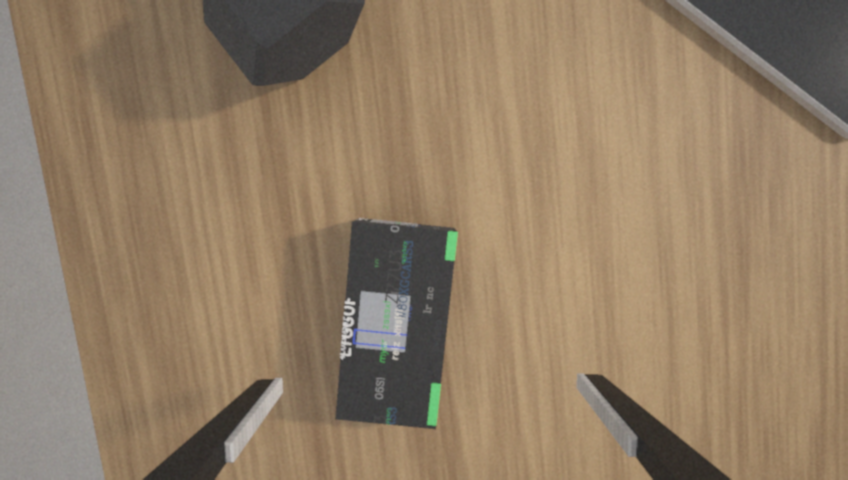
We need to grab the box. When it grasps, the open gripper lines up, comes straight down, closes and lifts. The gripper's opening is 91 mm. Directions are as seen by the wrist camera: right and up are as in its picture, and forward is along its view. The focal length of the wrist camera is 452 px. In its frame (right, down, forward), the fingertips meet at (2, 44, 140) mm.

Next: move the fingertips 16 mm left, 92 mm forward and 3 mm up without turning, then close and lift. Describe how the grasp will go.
It's held firmly, and lifts cleanly.
